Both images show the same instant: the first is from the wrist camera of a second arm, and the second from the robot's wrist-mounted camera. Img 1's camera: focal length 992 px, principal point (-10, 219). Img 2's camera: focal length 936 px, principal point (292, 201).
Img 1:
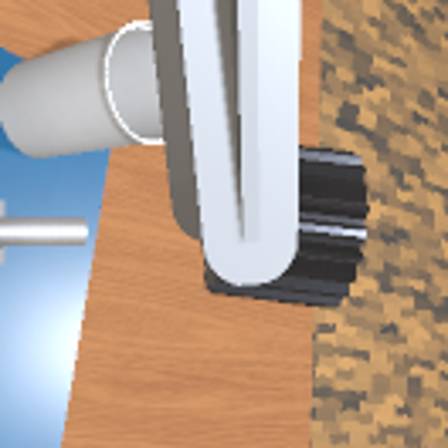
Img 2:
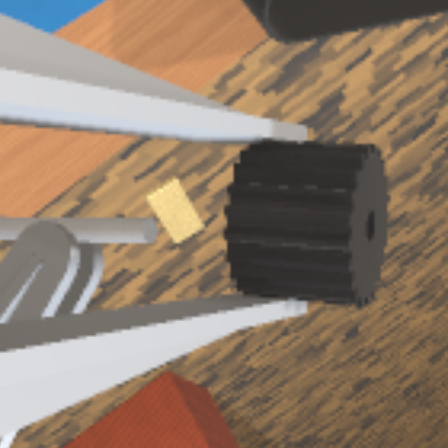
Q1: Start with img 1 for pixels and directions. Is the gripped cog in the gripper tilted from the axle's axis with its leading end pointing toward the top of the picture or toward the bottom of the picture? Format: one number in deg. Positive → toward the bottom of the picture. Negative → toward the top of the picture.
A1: -7
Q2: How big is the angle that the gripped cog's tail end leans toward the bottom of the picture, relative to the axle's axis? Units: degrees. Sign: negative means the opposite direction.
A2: +7
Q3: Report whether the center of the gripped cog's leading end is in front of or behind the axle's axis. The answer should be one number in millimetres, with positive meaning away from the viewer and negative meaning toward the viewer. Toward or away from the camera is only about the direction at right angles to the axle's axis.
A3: +2.5
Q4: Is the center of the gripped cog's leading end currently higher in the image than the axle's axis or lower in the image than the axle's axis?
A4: higher
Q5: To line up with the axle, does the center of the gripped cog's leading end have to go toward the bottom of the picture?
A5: yes
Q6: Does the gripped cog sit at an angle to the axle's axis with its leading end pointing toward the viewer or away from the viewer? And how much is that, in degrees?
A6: away, 2°
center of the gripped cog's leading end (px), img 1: (218, 215)
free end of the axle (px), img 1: (85, 231)
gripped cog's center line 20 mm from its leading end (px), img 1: (321, 227)
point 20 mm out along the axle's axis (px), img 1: (188, 231)
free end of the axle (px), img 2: (150, 230)
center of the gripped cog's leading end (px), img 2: (253, 217)
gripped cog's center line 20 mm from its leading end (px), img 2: (351, 224)
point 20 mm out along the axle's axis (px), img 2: (232, 232)
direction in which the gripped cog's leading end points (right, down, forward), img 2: [-0.94, -0.06, 0.32]
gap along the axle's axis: 26.2 mm
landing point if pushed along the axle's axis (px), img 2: (143, 216)
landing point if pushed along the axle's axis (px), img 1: (84, 215)
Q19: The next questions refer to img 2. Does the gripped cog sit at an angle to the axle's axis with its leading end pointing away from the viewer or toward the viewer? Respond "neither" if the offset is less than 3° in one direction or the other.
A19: toward
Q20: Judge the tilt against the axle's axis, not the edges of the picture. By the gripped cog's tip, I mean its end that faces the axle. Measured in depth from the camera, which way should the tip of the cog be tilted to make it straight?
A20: Away from the camera
